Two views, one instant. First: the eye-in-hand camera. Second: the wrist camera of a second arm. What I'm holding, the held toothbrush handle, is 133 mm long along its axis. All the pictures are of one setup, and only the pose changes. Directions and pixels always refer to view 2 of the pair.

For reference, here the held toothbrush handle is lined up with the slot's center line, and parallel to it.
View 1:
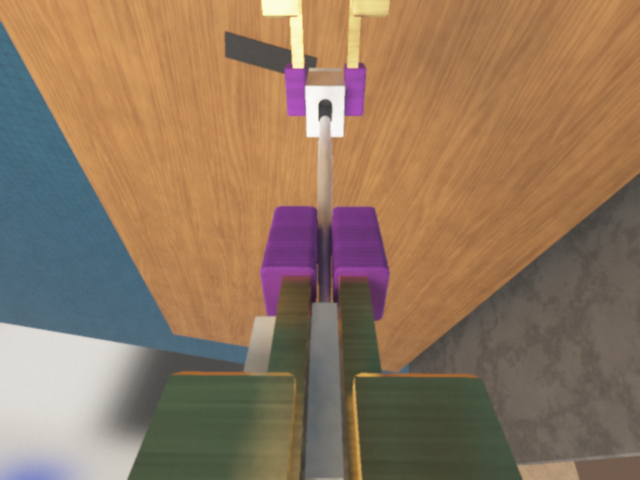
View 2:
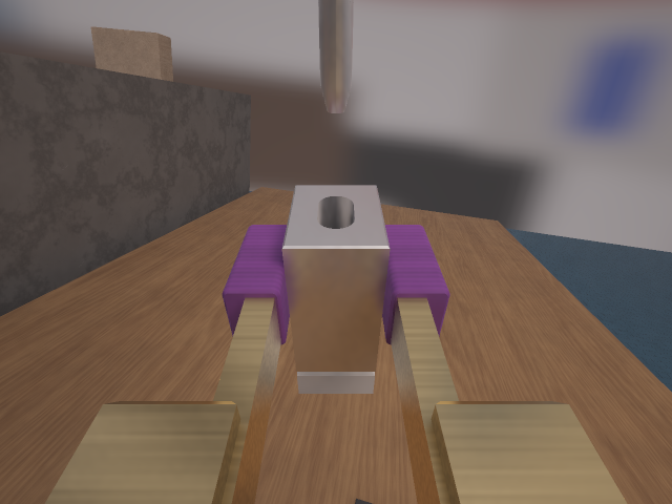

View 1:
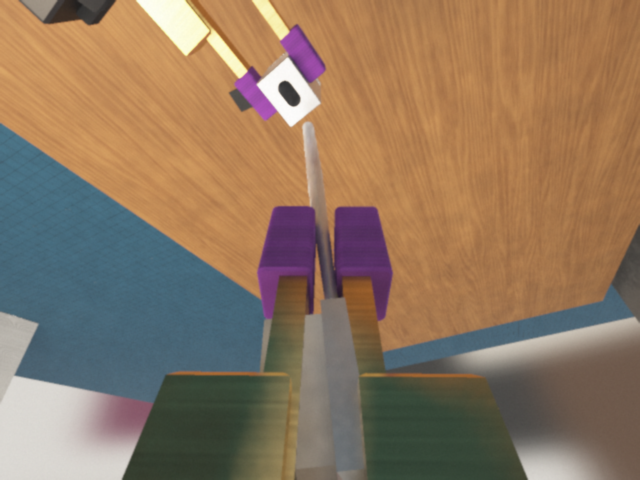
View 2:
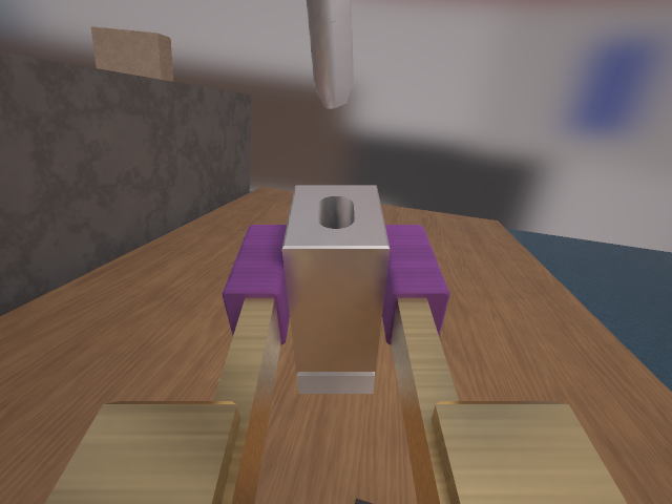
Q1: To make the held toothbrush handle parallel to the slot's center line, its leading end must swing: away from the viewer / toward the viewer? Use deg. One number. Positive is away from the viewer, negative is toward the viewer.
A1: 1

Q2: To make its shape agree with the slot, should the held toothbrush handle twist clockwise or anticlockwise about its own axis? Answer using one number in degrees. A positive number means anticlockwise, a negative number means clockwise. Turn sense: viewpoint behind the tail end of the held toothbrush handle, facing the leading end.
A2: 33

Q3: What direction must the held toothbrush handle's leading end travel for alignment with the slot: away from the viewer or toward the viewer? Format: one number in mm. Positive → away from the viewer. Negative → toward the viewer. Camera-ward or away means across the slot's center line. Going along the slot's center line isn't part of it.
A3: -15

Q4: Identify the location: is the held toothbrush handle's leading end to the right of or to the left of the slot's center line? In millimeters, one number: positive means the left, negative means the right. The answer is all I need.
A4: 0

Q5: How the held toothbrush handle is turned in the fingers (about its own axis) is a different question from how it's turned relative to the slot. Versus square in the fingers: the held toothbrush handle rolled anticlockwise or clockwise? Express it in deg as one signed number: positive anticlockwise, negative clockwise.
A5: 4

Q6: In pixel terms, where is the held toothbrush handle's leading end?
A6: [335, 104]

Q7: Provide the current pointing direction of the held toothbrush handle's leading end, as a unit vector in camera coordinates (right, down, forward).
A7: [0.06, 0.81, 0.58]

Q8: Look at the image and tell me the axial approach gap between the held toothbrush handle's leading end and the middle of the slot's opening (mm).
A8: 16 mm

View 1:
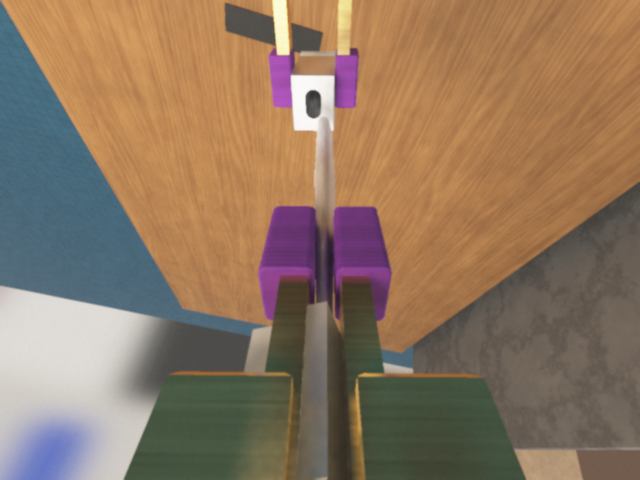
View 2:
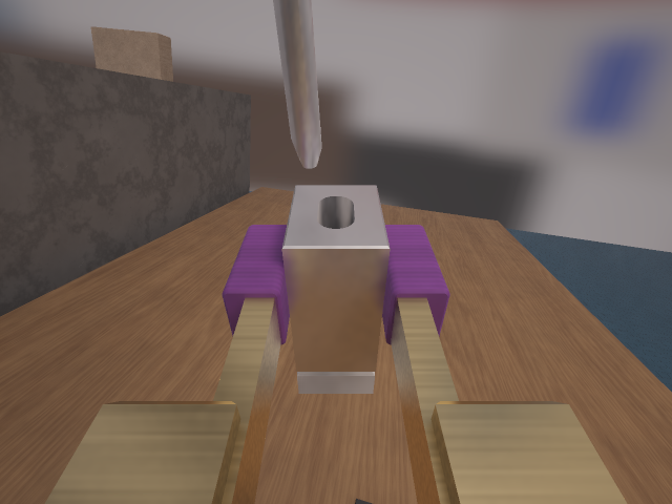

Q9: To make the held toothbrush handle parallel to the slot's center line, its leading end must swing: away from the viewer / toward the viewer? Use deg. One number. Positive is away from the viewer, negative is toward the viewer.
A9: -4

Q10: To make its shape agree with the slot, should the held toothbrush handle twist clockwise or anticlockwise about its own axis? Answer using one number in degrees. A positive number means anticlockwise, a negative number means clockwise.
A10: -17

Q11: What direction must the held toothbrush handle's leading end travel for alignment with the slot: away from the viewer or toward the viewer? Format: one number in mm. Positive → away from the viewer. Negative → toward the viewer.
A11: -6

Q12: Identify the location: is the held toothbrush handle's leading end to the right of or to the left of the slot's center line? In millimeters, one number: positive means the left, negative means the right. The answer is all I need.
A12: 5

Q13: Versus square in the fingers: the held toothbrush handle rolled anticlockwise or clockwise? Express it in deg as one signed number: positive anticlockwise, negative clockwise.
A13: 17

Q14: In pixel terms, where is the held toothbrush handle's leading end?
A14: [307, 161]

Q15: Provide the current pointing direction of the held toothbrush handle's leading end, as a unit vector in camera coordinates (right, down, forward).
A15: [0.04, 0.75, 0.66]

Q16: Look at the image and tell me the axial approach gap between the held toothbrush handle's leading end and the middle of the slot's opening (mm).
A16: 8 mm

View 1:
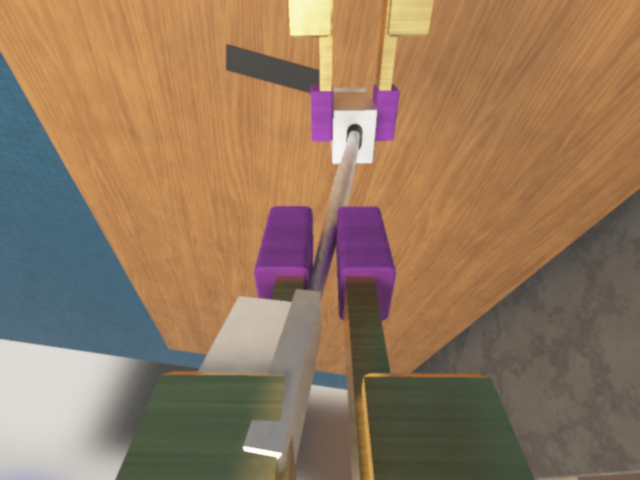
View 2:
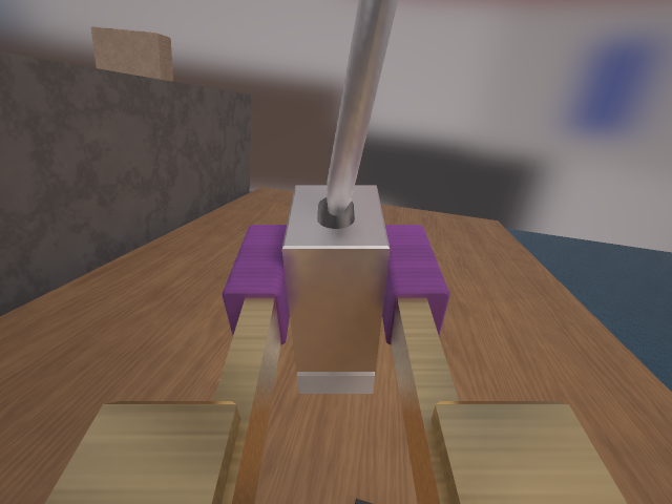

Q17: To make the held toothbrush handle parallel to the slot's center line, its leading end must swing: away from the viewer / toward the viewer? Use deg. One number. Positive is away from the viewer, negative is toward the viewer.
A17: -3

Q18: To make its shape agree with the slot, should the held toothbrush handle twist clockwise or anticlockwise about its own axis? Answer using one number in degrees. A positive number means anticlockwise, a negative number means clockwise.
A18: 0

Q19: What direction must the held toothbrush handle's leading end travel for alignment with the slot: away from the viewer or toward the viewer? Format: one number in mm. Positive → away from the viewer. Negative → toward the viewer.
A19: -1

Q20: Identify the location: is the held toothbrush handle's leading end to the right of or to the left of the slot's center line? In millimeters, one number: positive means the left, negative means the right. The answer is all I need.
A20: 0

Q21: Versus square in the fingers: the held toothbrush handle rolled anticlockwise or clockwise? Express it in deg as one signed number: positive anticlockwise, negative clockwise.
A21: 0

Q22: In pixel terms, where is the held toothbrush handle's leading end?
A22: [335, 207]

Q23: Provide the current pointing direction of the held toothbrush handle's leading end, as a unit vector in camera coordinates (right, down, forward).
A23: [-0.17, 0.75, 0.64]

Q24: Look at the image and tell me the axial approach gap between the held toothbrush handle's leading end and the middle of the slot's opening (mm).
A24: 1 mm
